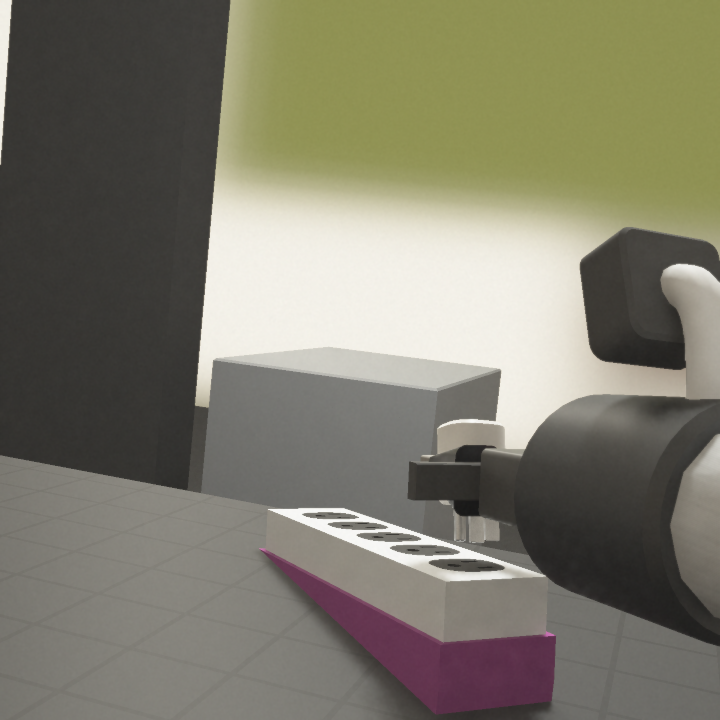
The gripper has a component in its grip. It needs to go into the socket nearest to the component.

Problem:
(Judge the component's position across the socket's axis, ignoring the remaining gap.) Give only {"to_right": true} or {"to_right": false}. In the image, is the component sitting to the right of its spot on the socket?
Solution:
{"to_right": true}
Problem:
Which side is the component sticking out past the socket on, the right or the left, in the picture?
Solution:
right
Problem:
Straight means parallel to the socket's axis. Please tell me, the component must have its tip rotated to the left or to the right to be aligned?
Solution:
To the left.
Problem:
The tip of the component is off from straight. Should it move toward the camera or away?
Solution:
away
